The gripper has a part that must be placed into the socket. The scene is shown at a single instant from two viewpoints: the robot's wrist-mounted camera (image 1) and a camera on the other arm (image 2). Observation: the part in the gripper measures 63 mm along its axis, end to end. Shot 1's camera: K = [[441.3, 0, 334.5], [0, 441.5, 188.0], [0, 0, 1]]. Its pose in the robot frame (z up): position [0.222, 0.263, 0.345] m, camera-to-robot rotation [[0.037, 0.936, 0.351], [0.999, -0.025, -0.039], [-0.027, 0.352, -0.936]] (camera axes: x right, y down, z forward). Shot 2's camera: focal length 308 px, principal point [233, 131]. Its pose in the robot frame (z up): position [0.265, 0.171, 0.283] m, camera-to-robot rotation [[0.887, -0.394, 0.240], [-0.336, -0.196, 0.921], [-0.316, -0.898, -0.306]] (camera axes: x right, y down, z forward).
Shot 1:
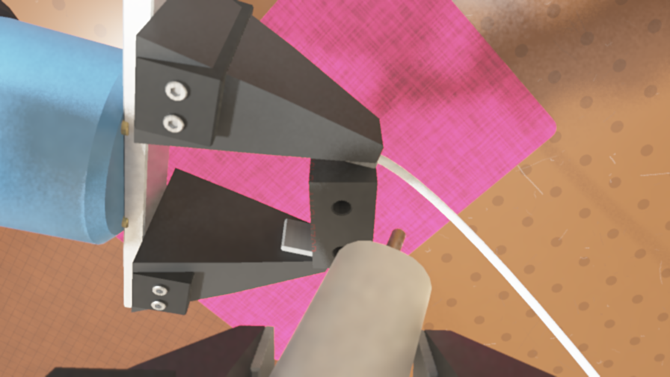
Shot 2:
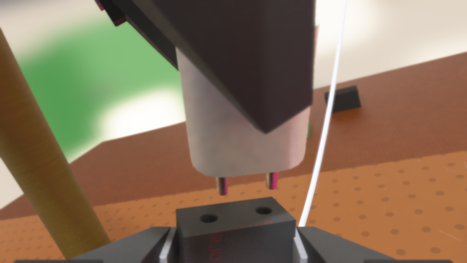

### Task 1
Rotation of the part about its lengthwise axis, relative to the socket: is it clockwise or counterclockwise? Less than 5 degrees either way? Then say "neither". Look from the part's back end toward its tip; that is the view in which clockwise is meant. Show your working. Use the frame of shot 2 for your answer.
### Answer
Across its tip, its midline runs from [217, 193] to [276, 186]
Matched to the socket, that would run from [218, 196] to [275, 182]
So it's rolled about 10° clockwise
Final answer: Clockwise

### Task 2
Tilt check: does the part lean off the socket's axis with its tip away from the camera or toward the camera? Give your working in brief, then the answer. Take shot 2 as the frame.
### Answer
If it were straight, the part would be seen about 67° from end-on
It's seen about 46° from end-on
Its back end leans 67 - 46 = 21° toward the camera, so its tip points away from the camera
Final answer: Away

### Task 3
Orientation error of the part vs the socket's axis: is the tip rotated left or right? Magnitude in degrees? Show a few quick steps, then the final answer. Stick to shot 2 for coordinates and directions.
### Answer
Tip at [247, 189]
20 mm back along its center line: [246, 147]
If it were straight, that would be at [248, 138]
The difference has a component of 1.3 px left
At about 2.78 px/mm, that's 1.3 / 2.78 = 0.5 mm
Its back end leans asin(0.5 / 20) = 1° that way, so its tip points right
Final answer: Right, 1 degree

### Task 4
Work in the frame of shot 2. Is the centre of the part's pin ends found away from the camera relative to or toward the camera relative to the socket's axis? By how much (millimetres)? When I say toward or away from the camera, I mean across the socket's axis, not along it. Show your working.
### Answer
Shot 2: tip at [247, 189], socket at [236, 214]
Shot 1: tip at [390, 256], socket at [341, 231]
Let g be the gap along the axis, d the offset away from shot 2's camera, and s the offset to the right in shot 2
s ≈ 3.6 mm
In shot 2 it looks 9.1 mm out along the axis: 0.89 g + 0.45 d - 0.01 s = 9.1
In shot 1 it looks 15.1 mm across the axis (right is positive): 0.94 d - 0.33 s = 15.1
Solving: g = 1.5 mm, d = 17.3 mm
Final answer: Away, 17.3 mm

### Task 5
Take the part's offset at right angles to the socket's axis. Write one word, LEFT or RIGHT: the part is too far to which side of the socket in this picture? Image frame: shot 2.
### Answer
RIGHT

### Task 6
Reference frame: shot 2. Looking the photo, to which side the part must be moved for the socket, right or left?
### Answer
Left

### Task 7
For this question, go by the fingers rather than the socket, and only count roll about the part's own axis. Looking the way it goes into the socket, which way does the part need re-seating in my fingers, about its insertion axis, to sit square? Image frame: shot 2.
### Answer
Counterclockwise

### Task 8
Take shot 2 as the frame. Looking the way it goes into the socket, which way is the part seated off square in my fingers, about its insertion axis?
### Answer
Clockwise

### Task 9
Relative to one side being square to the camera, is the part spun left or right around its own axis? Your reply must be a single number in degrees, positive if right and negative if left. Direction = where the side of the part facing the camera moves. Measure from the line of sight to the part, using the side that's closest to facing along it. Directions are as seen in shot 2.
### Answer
9
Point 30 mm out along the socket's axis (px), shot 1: [341, 320]
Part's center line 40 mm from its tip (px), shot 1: [348, 361]
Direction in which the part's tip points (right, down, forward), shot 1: [0.35, -0.49, 0.80]
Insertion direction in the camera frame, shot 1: [0.01, -0.65, 0.76]
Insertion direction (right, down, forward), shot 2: [0.00, 0.98, 0.21]
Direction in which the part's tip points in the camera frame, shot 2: [0.03, 0.84, 0.55]
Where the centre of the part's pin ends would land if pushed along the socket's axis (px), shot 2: [247, 193]
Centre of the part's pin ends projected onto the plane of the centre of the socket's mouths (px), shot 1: [390, 252]

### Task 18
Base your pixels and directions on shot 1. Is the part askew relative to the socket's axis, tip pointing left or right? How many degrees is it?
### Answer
Right, 19 degrees

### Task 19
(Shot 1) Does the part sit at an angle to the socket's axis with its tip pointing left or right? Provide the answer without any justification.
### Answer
Right
